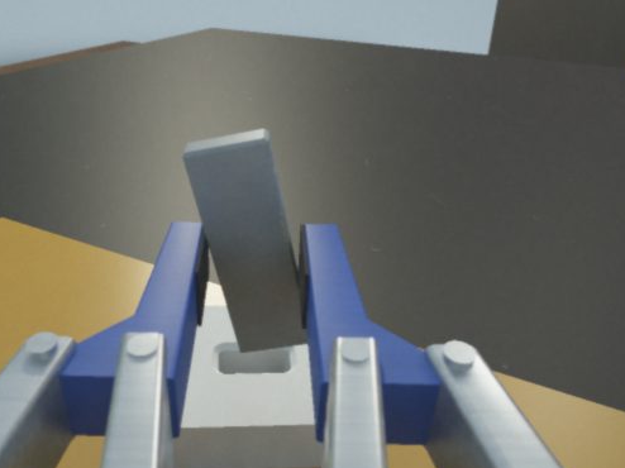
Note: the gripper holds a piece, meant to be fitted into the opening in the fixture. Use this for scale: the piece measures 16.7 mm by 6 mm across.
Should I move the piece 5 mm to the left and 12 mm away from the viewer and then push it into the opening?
No. Swing the piece's tail end 12° to the right, pivoting on its leading end. Roll it 4° anticlockwise, as seen from its tail end. Then make that move, and guide it straight in.
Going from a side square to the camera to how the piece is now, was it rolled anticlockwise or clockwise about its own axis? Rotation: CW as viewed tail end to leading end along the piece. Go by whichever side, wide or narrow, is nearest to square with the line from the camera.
clockwise
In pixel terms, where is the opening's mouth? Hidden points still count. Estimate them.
x=254, y=357
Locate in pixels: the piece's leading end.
x=275, y=341
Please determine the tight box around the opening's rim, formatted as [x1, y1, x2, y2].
[217, 344, 292, 370]
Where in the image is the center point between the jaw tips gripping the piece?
x=253, y=249
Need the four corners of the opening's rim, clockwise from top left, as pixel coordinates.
x=218, y=346, x=289, y=344, x=292, y=368, x=217, y=370
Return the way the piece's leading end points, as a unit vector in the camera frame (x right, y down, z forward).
[0.21, 0.85, 0.48]
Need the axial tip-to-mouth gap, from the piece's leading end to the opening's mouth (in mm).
17 mm
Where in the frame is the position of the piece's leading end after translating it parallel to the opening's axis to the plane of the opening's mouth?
x=273, y=391
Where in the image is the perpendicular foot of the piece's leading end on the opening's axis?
x=254, y=308
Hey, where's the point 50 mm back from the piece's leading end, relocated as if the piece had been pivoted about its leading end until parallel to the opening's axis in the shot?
x=281, y=145
